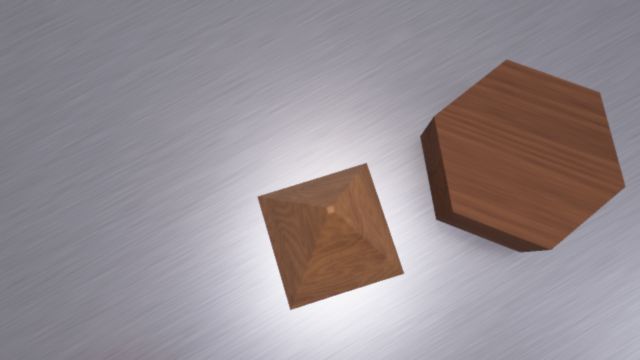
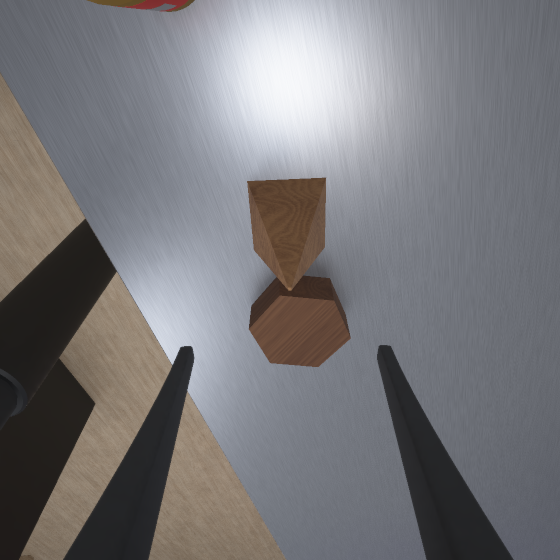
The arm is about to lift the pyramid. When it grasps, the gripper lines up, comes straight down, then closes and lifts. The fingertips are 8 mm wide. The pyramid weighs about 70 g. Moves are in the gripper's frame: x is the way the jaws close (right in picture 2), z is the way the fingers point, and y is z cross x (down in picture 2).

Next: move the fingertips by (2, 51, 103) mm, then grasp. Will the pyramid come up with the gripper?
No.

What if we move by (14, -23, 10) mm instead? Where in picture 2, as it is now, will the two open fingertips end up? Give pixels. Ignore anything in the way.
(229, 285) and (419, 283)

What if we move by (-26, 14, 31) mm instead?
(155, 325) and (302, 325)

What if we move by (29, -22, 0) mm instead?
(270, 304) and (473, 302)
